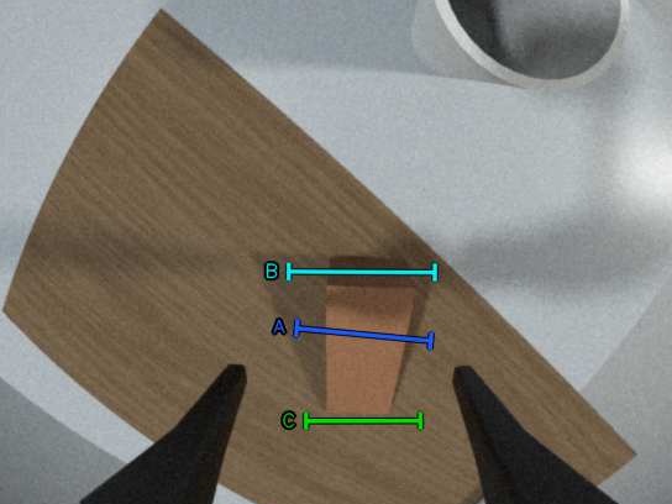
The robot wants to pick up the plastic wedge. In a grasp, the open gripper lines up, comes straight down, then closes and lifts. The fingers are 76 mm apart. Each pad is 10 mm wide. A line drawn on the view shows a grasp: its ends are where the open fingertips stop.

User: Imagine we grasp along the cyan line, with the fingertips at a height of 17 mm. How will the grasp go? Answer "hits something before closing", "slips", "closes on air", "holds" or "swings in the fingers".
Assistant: holds
